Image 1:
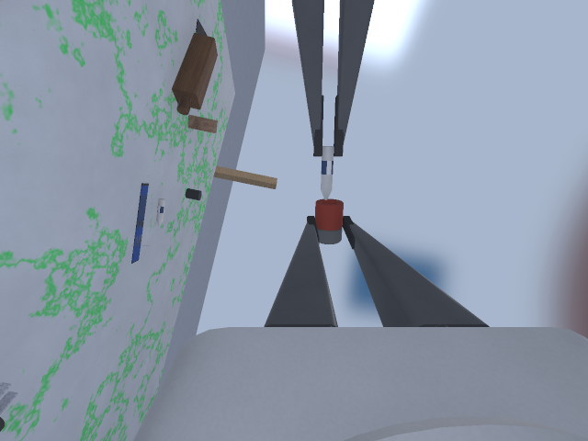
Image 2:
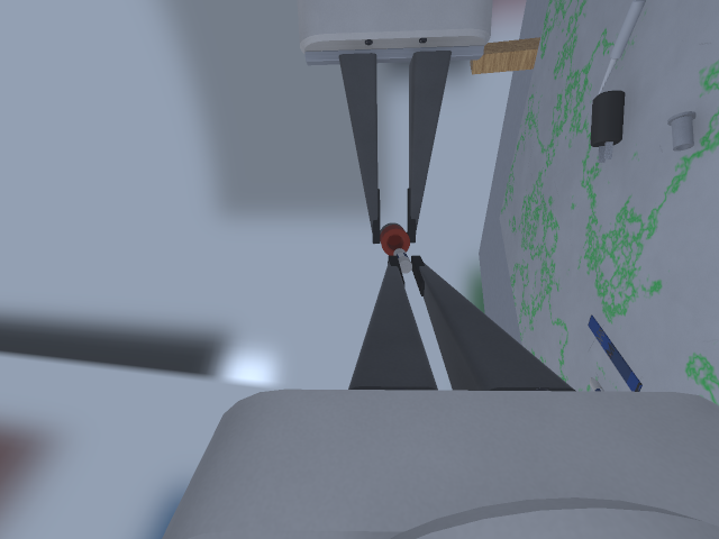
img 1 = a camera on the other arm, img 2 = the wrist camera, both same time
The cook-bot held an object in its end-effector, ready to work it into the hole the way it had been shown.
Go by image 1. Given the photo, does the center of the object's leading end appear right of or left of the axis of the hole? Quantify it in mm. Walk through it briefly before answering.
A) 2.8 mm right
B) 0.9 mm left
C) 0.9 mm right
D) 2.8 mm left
Tip at [325, 199], hole at [329, 202]
Gap along the axis ≈ 0.2 mm
Pushed straight in, it lands at [325, 199]
Its miss has a component of 3.7 px left
Scale that way ≈ 1.34 px/mm
Offset = 3.7 / 1.34 = 2.8 mm
So: D
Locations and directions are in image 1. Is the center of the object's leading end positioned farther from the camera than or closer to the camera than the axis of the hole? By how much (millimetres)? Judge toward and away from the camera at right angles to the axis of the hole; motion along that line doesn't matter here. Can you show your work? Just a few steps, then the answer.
Image 1: tip at [325, 199], hole at [329, 202]
Image 2: tip at [398, 251], hole at [395, 243]
Let g be the gap along the axis, d the offset away from image 1's camera, and s the offset to the right in image 1
s ≈ -2.7 mm
In image 1 it looks 1.6 mm out along the axis: 0.97 g + 0.25 d = 1.6
In image 2 it looks 6.5 mm out along the axis: 0.23 g + 0.82 d - 0.52 s = 6.5
Solving: g = 0.1 mm, d = 6.2 mm
So: Farther, 6.2 mm
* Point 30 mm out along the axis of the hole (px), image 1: [331, 160]
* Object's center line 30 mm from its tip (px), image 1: [327, 159]
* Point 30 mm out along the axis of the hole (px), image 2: [400, 253]
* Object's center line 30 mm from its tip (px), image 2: [403, 262]
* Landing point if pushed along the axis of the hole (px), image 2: [398, 251]
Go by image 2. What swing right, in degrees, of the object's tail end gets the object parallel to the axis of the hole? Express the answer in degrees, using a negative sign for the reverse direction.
0
